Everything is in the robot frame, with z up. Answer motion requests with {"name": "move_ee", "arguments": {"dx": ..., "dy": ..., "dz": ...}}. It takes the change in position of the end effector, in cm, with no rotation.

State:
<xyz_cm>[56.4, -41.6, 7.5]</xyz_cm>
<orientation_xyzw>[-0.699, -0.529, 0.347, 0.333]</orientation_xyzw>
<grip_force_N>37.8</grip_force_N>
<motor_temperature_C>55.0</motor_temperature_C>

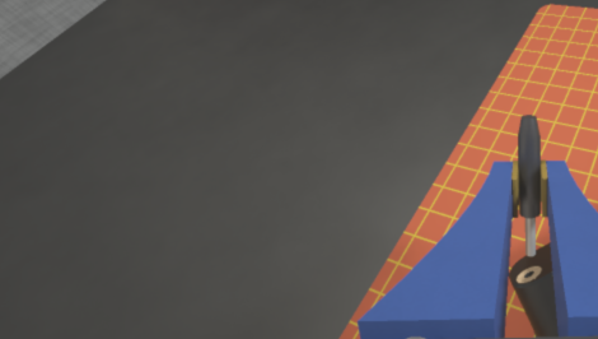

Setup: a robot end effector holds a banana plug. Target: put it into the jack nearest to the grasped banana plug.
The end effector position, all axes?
[56.4, -41.6, 7.5]
